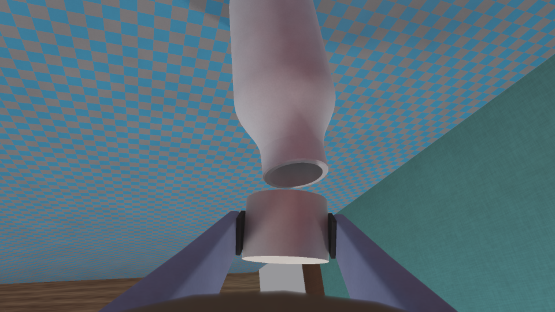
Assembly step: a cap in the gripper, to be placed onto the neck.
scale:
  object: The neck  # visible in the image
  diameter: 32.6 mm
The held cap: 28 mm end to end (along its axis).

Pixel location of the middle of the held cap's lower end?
[286, 200]
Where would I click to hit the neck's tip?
[295, 175]
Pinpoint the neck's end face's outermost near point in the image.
[294, 161]
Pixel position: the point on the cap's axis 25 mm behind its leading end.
[285, 254]
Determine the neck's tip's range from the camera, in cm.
16.3 cm
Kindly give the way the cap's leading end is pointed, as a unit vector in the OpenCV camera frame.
[0.04, -0.92, 0.38]
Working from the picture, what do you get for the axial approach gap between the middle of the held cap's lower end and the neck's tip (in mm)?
11.8 mm
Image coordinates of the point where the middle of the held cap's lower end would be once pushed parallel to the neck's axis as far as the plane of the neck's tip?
[283, 178]
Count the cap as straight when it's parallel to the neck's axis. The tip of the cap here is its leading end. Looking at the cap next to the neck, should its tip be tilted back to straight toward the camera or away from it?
Its tip should be tilted back away from the camera.
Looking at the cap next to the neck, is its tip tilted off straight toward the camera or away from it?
Its tip is tilted off toward the camera.
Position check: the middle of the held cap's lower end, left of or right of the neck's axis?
left
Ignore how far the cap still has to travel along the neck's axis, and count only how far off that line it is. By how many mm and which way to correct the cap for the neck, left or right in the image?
6.1 mm right
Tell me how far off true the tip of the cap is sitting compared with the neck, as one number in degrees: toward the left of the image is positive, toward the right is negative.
-8.6°
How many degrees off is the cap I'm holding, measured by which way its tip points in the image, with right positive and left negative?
8.6°
